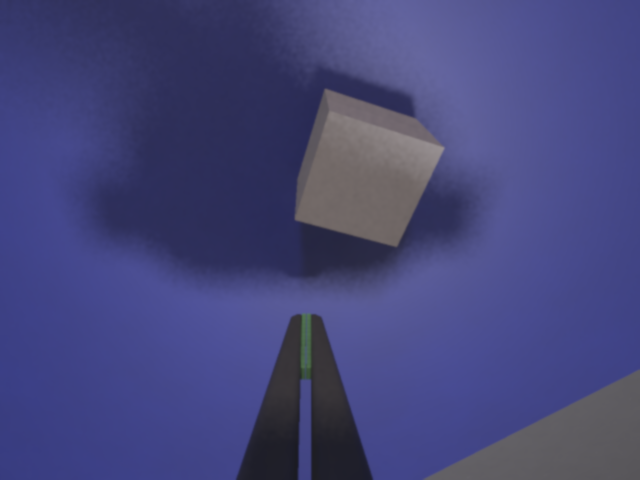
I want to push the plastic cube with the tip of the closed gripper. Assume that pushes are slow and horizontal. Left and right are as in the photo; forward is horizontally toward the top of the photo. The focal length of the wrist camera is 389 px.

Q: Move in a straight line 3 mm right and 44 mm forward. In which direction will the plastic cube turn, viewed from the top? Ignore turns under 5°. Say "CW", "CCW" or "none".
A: CW

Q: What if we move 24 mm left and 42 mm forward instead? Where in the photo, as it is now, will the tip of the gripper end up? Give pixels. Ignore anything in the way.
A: (213, 199)

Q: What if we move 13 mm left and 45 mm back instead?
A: (274, 409)
